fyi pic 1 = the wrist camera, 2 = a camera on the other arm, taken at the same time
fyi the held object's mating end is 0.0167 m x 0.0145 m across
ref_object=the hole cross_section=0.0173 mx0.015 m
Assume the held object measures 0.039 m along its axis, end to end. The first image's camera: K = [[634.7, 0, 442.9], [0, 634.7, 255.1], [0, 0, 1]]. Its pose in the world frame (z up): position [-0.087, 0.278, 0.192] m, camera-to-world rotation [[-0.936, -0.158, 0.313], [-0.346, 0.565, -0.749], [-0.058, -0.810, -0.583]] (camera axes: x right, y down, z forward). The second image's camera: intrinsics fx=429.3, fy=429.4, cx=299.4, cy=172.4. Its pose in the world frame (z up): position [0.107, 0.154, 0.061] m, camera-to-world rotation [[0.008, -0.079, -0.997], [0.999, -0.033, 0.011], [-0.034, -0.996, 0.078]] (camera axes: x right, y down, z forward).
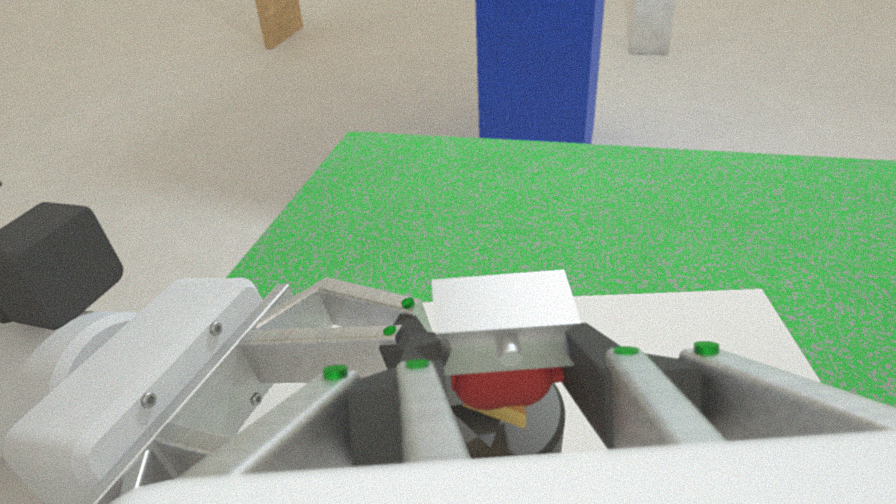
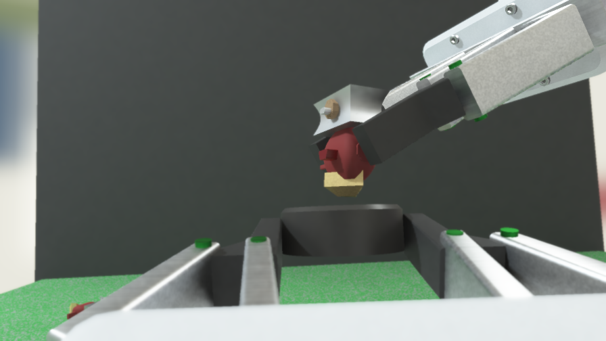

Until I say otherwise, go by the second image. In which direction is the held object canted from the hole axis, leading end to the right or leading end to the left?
left

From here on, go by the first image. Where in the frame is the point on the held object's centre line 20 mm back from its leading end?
(501, 358)

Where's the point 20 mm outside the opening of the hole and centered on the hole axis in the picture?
(482, 361)

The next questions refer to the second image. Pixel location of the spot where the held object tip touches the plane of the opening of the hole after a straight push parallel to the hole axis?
(350, 206)

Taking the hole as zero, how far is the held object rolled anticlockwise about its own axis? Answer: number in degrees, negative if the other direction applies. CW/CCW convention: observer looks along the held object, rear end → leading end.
23

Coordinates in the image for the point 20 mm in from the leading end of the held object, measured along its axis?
(349, 144)

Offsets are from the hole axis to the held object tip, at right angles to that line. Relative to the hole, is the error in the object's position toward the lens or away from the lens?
Away from the lens

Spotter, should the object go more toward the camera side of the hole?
Yes

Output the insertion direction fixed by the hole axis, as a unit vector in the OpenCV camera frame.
[0.03, 0.99, -0.10]

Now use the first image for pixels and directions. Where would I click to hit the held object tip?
(500, 411)

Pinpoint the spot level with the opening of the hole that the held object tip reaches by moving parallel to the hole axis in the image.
(500, 421)

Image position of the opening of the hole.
(481, 416)

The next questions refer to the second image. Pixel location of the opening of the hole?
(351, 206)

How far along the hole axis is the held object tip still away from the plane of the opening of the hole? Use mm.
3.9 mm

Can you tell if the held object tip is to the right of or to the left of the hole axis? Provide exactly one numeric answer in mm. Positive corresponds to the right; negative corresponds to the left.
-0.4

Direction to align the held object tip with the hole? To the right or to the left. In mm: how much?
0.4 mm right

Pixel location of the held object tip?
(349, 196)

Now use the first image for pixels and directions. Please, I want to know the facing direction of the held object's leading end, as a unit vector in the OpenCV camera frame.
[0.05, 0.78, 0.63]
